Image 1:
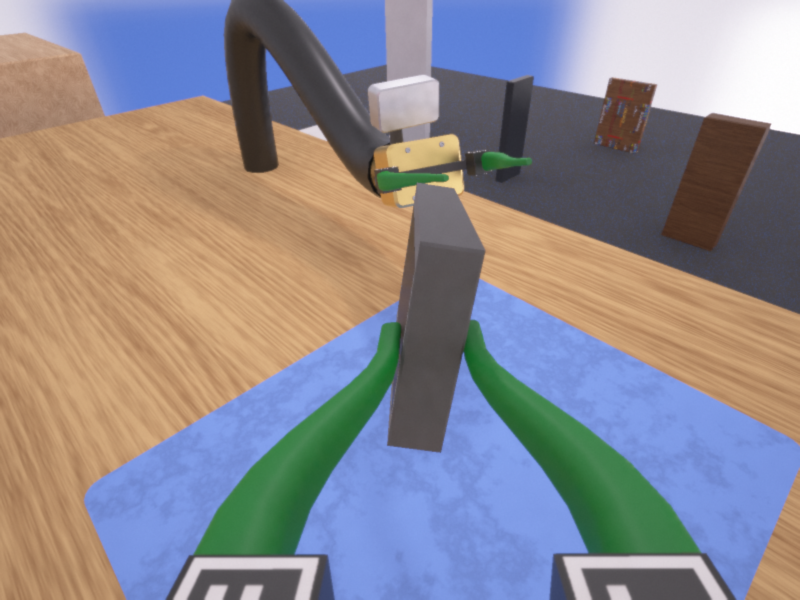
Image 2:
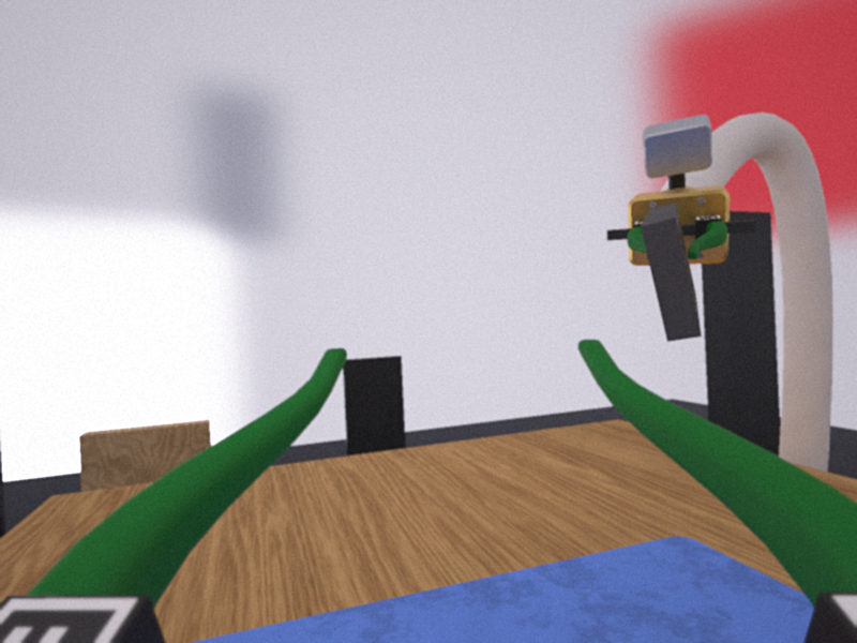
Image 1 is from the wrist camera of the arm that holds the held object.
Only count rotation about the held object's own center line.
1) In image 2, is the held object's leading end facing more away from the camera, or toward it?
toward
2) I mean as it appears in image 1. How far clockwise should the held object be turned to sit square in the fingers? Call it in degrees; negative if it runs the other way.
-11
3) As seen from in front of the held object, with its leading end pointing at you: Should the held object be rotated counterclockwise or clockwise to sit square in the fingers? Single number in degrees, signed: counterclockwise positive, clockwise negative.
-11
